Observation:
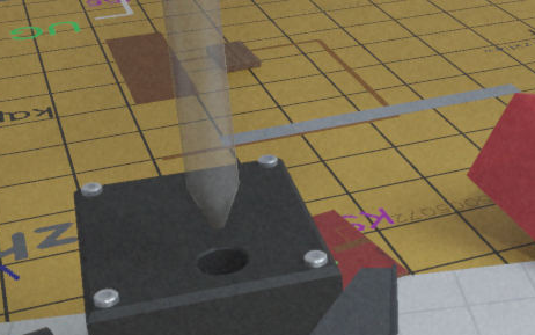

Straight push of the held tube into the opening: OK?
Yes. It's lined up and straight, so push it straight in.
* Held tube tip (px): [218, 225]
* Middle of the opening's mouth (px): [222, 260]
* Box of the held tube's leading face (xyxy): [211, 222, 224, 228]
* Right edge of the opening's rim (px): [248, 256]
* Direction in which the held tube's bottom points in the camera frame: [0.01, 0.88, 0.47]
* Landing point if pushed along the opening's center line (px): [222, 260]
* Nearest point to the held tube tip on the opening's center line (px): [218, 225]
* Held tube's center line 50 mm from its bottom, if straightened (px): [194, 39]
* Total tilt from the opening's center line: 0 deg
